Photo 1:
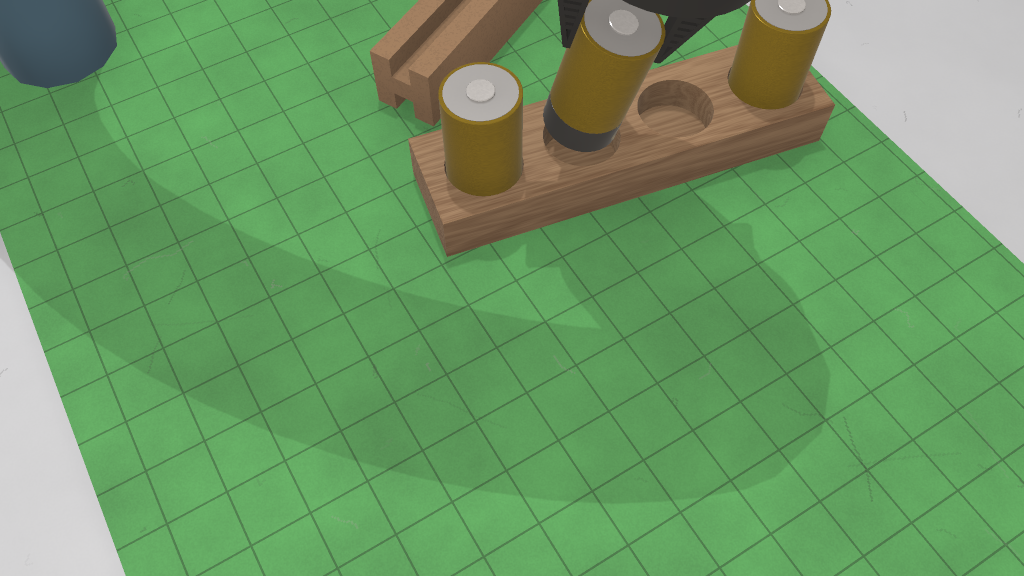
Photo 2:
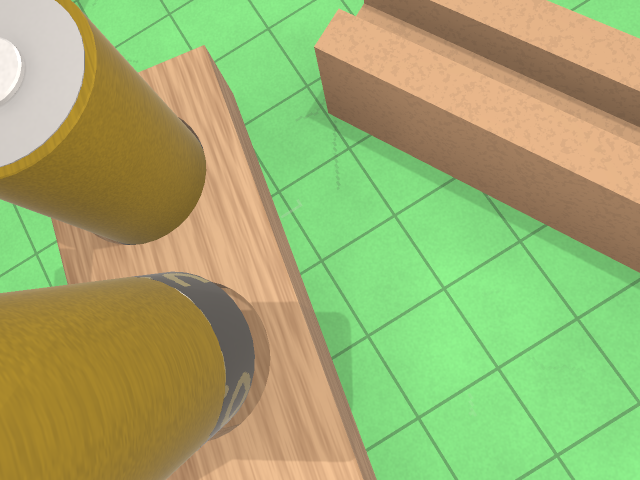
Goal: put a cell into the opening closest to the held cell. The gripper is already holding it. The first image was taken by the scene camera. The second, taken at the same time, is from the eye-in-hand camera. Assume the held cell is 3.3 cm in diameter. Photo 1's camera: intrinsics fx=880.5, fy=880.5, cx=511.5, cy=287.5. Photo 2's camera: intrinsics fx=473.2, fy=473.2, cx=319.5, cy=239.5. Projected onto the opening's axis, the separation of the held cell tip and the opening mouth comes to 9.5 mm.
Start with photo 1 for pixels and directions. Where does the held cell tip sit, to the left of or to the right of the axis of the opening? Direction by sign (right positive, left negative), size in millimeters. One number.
-1.3

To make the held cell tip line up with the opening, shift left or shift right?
right

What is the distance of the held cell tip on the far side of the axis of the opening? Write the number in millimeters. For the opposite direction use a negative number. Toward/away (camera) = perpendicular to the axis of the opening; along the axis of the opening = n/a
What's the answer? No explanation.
0.2

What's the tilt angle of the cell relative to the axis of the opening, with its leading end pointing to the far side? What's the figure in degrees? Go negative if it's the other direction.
5

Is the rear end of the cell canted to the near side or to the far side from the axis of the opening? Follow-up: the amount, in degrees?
near side, 5°

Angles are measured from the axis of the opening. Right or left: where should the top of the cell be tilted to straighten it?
left
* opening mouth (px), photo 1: (581, 135)
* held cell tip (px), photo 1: (580, 120)
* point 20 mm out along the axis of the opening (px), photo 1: (584, 103)
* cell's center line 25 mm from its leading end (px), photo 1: (596, 84)
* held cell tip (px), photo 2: (176, 354)
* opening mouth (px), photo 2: (192, 359)
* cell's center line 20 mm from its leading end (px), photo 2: (111, 385)
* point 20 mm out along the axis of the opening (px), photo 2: (149, 364)
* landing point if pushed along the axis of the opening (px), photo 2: (194, 353)
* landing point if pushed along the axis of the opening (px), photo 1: (578, 134)
